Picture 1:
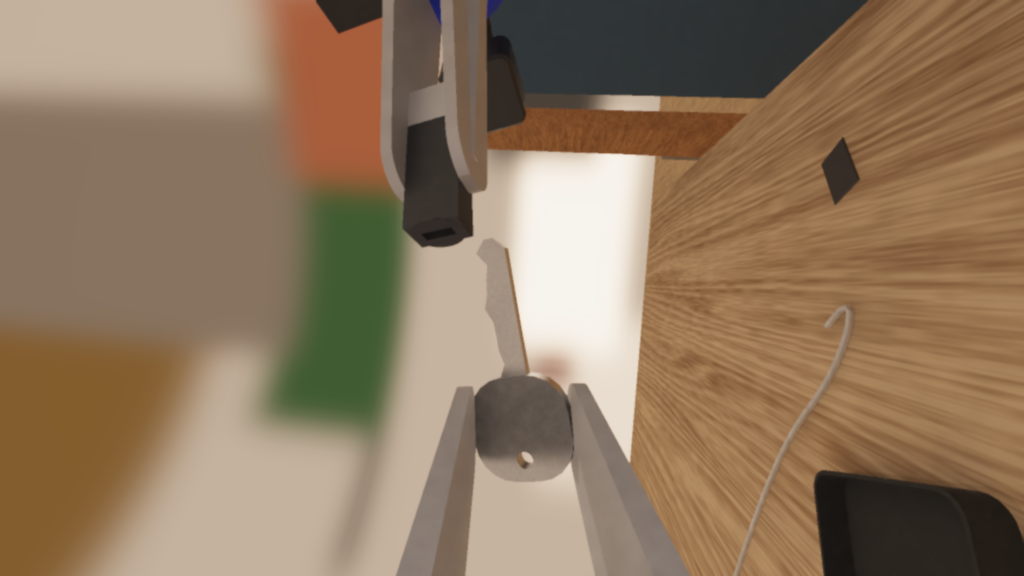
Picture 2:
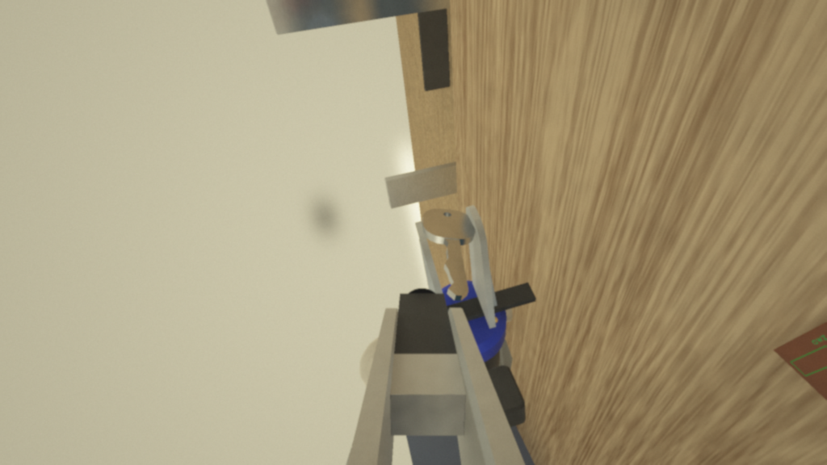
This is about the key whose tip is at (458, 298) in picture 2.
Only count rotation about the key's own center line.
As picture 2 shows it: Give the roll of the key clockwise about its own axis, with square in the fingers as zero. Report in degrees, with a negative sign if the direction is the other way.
+21.1
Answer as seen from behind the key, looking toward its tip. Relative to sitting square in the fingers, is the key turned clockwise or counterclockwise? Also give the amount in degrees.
21.1° counterclockwise
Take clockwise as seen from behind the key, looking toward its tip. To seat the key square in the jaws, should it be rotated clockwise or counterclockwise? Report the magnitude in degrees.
21.1° clockwise
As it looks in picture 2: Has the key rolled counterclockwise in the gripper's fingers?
no
